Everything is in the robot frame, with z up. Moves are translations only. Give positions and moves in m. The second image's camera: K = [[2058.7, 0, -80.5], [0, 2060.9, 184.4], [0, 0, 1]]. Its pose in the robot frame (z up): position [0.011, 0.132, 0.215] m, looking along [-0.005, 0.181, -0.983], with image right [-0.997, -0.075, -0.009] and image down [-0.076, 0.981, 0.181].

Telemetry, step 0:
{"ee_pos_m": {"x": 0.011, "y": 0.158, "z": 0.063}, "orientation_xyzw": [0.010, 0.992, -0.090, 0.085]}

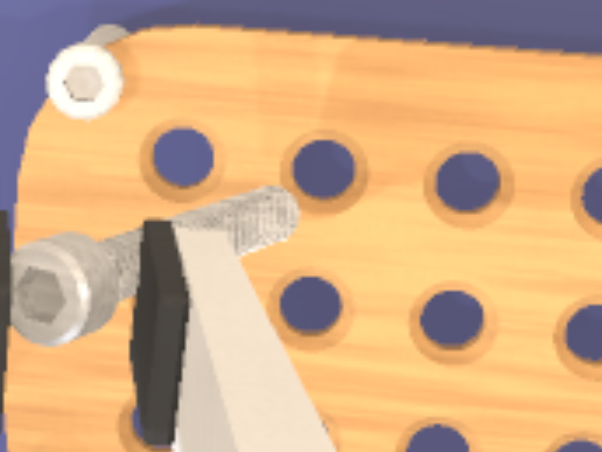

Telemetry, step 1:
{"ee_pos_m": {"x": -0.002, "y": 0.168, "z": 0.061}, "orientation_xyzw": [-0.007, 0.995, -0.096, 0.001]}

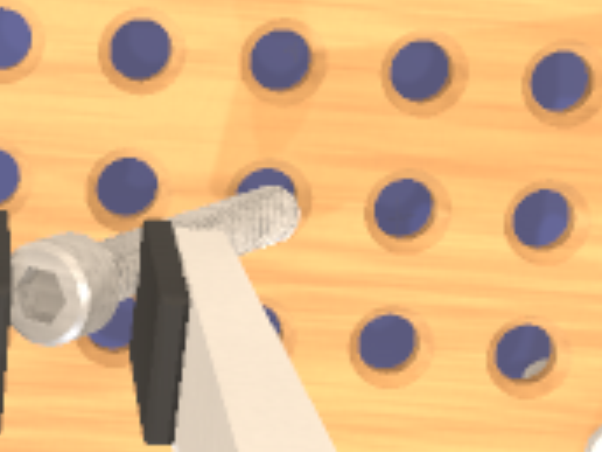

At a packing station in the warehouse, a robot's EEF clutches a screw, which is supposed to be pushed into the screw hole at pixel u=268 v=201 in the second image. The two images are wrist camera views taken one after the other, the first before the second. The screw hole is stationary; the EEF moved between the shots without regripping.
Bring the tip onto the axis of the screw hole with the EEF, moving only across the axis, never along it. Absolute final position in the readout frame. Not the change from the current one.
{"x": -0.002, "y": 0.168, "z": 0.061}
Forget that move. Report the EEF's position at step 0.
{"x": 0.011, "y": 0.158, "z": 0.063}
